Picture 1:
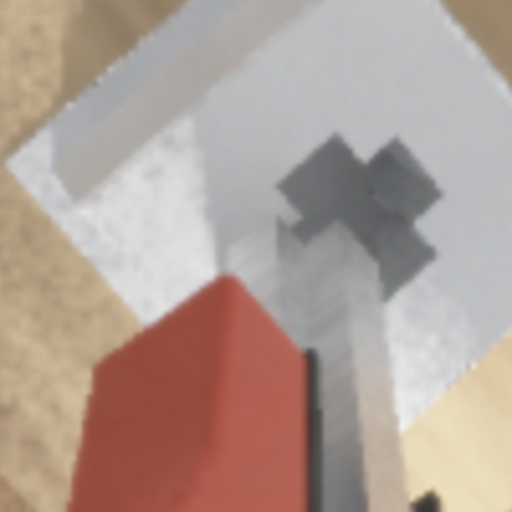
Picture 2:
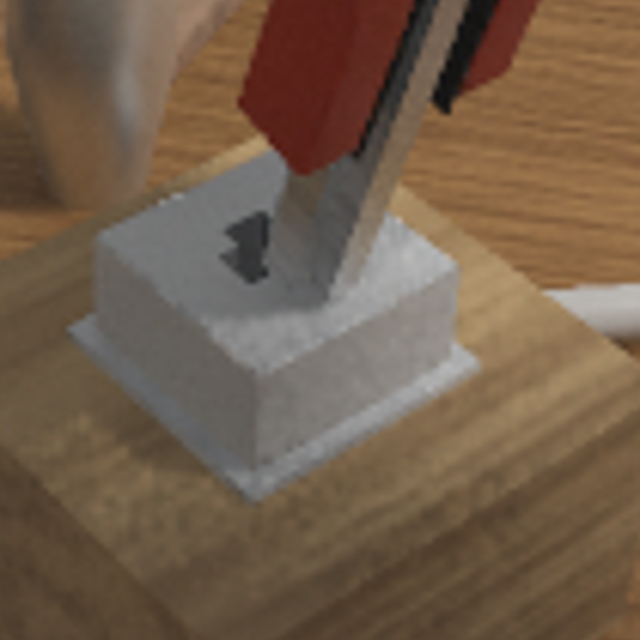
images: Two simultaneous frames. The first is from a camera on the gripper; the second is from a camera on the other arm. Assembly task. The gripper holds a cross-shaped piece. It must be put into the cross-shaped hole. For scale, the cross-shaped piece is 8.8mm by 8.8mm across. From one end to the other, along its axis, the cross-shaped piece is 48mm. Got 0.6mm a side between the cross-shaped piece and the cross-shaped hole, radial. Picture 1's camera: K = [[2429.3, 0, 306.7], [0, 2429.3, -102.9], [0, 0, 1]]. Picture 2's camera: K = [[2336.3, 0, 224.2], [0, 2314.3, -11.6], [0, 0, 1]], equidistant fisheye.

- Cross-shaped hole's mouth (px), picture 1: (358, 220)
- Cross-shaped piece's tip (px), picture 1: (298, 286)
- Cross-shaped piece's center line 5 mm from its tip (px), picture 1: (300, 322)
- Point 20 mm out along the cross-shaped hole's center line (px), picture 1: (455, 302)
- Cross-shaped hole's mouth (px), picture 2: (276, 248)
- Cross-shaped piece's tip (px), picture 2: (312, 258)
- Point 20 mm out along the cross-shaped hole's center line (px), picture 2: (282, 75)
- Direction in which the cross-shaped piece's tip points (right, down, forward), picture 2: [-0.18, 0.67, 0.72]
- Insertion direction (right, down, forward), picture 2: [-0.01, 0.82, 0.57]
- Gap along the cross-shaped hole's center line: 3 mm
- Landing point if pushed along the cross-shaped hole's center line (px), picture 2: (310, 280)
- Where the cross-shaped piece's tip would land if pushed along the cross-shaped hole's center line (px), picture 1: (288, 275)
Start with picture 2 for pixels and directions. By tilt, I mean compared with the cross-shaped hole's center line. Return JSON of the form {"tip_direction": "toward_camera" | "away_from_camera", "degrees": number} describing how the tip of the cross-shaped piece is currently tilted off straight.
{"tip_direction": "away_from_camera", "degrees": 11}
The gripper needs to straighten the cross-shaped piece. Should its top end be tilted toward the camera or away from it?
away
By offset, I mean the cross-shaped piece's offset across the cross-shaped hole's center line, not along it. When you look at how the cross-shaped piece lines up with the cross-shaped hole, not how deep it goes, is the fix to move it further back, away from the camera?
Yes
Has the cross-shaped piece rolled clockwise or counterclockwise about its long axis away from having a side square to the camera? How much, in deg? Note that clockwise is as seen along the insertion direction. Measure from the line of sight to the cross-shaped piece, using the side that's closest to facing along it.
Clockwise, 36°
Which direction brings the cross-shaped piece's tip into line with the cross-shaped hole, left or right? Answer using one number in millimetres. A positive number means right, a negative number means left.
-3
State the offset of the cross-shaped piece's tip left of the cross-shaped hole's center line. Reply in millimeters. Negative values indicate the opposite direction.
-3
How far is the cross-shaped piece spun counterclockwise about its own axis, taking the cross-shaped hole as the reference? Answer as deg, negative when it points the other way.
0
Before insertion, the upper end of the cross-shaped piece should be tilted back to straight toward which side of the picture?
Left
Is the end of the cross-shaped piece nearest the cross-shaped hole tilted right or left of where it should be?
left
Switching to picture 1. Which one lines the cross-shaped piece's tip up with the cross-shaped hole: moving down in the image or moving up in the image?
Up
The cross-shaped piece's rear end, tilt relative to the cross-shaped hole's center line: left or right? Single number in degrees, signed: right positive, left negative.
-12
